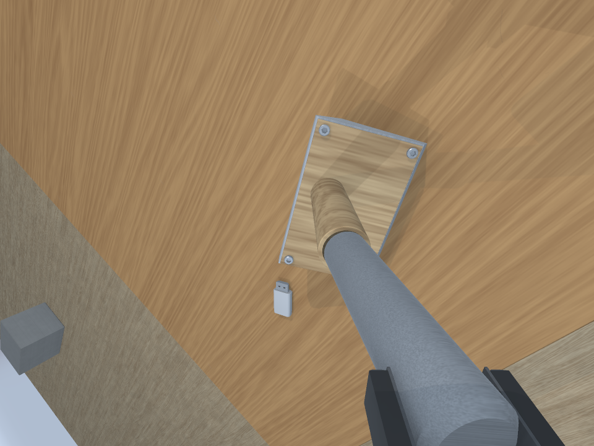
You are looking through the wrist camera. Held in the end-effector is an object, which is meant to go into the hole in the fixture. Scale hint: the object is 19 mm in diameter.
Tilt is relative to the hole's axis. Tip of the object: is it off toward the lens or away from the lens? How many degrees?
Away from the lens, 3°
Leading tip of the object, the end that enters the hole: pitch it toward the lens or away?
Toward the lens
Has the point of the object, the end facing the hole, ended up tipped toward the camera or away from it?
Away from it
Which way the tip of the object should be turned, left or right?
It should be turned to the right.
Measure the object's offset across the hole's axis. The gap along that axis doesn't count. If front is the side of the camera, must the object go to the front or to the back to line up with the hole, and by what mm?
To the back, 0.9 mm.
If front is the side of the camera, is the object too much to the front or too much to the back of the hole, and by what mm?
Too much to the front, 0.9 mm.
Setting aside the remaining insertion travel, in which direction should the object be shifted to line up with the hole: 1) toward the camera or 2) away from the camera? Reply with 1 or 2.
2
